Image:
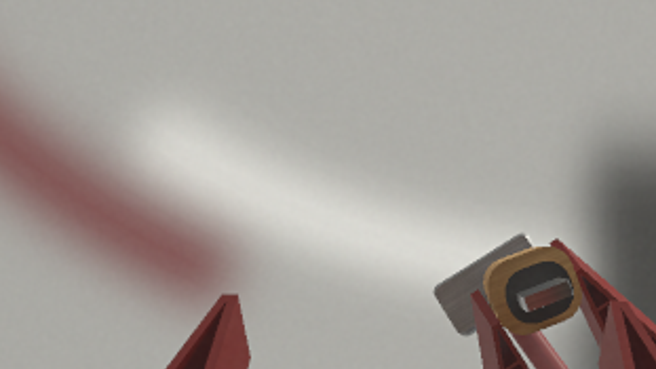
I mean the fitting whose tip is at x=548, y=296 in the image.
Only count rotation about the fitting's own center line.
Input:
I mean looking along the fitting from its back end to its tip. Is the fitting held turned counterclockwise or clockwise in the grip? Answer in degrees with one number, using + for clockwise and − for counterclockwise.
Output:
-12

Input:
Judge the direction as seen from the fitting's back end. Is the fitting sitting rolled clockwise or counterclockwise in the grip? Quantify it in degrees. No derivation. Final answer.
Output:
Counterclockwise, 12 deg

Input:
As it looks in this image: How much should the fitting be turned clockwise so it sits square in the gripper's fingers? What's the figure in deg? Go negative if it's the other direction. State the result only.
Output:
-12

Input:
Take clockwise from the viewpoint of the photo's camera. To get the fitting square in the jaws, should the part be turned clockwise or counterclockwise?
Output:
Counterclockwise
